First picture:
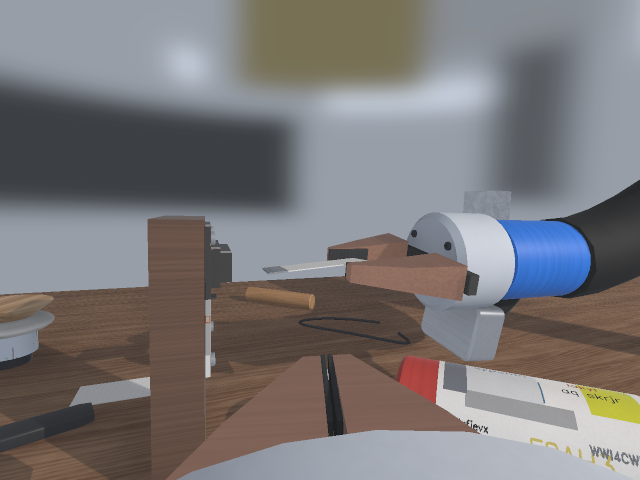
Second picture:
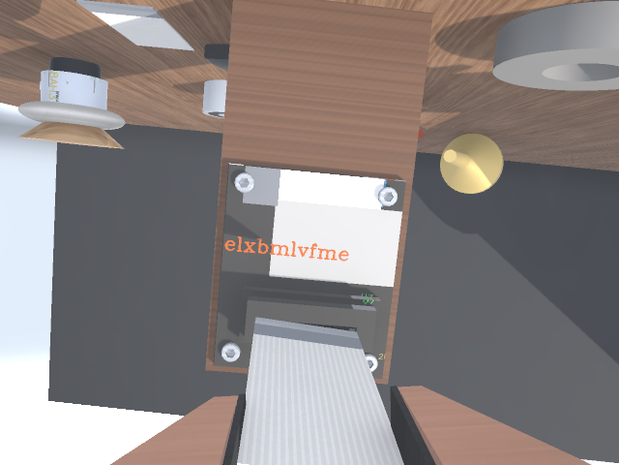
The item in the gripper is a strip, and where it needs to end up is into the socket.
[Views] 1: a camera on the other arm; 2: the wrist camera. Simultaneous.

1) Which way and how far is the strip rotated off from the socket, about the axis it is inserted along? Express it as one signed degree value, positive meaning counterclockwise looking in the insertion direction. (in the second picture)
-4.6°

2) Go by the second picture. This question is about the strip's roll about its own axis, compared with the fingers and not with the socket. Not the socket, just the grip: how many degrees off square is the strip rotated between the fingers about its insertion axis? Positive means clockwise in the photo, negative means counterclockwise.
12.4°

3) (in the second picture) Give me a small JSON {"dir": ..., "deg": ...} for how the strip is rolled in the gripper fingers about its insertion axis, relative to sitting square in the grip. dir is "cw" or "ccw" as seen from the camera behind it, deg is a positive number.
{"dir": "cw", "deg": 12.4}

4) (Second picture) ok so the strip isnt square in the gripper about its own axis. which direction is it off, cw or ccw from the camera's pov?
cw

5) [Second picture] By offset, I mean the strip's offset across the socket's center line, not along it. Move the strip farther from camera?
Yes

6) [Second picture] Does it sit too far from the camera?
No.

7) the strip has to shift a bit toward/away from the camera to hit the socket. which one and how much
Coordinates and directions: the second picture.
away, 6.5 mm

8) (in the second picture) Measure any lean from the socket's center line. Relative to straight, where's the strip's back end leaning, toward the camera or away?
It's leaning away from the camera.

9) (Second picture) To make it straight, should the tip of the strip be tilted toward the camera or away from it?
The tip should be tilted 5.6° away from the camera.

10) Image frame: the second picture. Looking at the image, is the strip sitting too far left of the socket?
Yes
